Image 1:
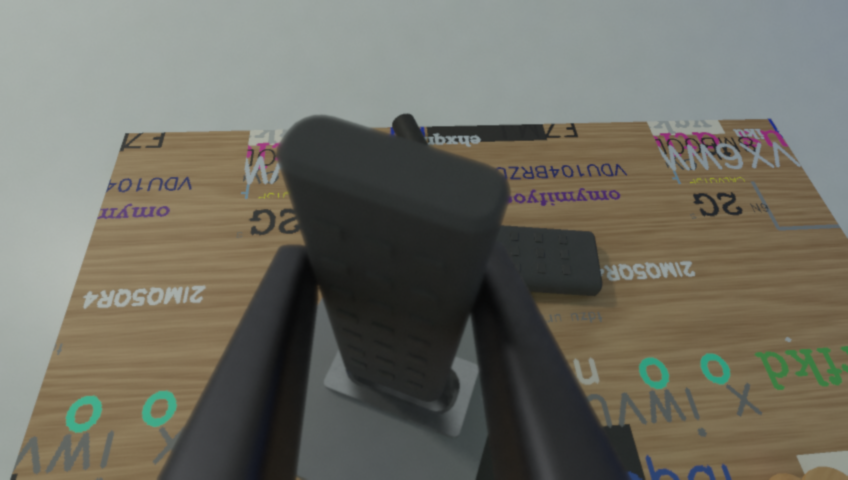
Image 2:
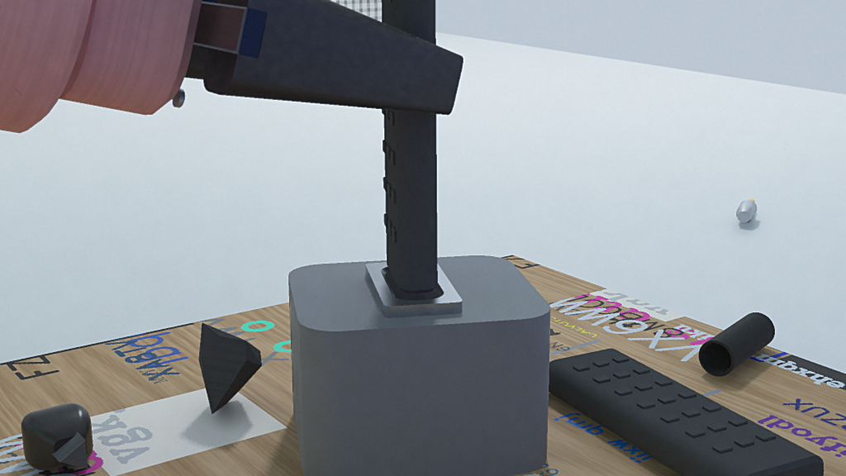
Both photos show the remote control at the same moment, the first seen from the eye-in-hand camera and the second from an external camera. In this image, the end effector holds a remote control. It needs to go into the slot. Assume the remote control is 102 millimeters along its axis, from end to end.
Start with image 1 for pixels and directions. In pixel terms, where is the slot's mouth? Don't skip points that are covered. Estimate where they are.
(402, 375)

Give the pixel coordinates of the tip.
(394, 370)

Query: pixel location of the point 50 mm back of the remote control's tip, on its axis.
(393, 309)

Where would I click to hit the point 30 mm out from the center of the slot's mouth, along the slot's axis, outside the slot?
(403, 343)

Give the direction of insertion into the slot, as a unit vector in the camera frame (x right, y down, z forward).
[-0.05, 0.52, 0.85]

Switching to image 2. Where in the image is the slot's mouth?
(411, 281)

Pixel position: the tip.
(411, 278)

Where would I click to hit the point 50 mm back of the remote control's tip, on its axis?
(409, 122)

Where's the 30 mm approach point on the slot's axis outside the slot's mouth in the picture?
(410, 188)

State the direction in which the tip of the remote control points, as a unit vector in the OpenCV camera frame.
[0.01, 0.96, 0.27]

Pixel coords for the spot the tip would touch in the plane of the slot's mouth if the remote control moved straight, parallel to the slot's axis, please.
(411, 278)

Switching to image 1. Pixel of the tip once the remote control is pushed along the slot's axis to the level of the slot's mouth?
(394, 370)

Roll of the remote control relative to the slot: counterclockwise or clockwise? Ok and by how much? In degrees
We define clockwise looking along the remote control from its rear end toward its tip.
0°

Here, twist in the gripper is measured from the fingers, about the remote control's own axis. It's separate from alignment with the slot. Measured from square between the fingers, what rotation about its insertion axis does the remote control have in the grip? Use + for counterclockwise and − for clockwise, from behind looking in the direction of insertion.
-23°

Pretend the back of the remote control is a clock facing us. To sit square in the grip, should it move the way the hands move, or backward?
It should move backward, 23°.

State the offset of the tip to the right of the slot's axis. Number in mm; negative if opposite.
-3

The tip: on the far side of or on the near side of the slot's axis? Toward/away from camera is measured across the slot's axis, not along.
far side

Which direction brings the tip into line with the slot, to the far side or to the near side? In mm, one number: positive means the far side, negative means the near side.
-2
